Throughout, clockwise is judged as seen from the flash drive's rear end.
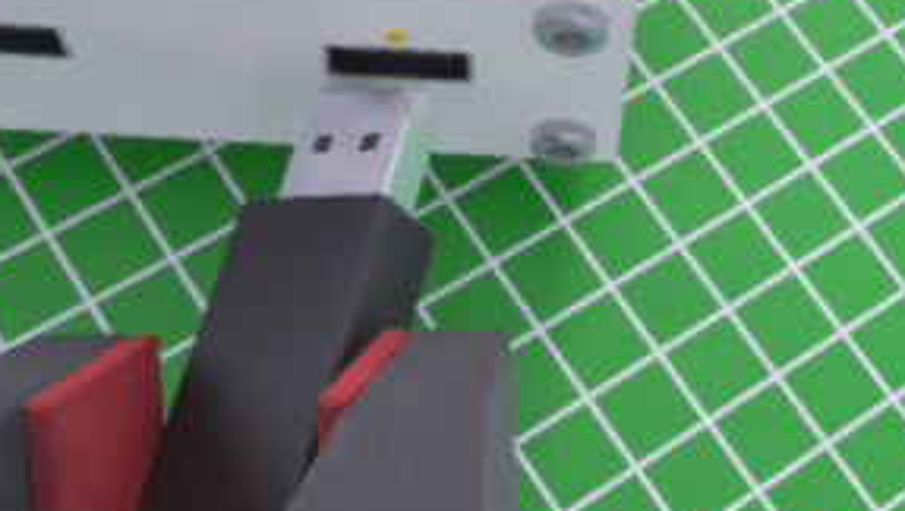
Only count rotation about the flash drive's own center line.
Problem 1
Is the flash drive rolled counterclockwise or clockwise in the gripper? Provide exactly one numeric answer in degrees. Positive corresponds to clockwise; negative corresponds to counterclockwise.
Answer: -22
